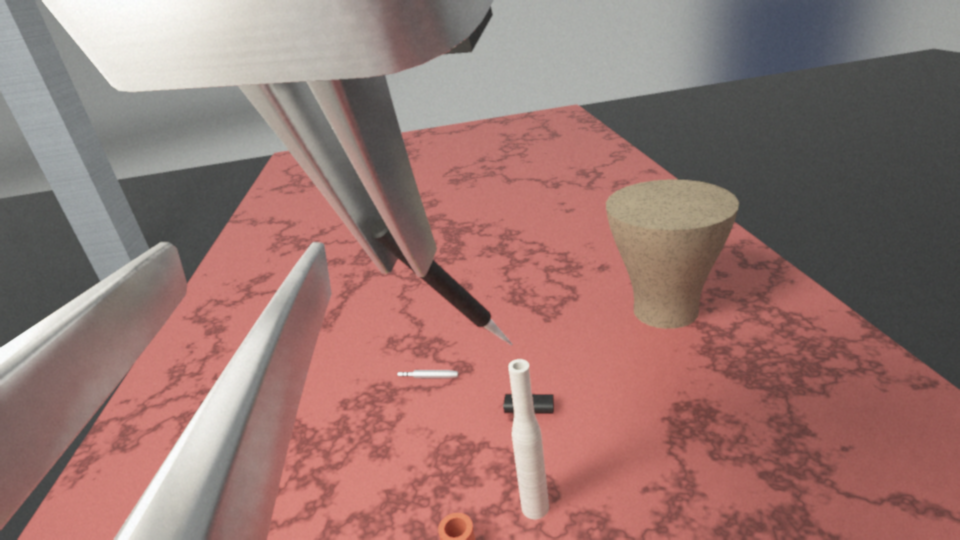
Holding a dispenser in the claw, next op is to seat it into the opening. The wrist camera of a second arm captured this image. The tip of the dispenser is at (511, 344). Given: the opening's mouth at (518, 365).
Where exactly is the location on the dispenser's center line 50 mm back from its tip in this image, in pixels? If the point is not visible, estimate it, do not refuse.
(459, 298)
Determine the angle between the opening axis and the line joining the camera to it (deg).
51°
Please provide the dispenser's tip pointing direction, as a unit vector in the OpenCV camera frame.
[0.49, 0.50, 0.71]
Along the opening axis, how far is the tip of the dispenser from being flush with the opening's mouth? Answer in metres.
0.0122 m
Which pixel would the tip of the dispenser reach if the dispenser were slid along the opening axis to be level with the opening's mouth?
(514, 363)
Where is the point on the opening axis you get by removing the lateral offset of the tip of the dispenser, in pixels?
(516, 346)
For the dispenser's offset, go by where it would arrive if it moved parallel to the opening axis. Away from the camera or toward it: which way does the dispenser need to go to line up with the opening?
toward
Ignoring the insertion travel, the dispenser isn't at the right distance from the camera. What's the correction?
Bring it closer to the camera.
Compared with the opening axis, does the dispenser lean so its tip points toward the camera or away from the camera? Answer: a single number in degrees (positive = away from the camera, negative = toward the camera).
+24
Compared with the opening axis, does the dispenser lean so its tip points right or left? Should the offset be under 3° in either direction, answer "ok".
right
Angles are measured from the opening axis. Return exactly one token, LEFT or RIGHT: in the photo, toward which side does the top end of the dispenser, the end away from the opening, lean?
LEFT
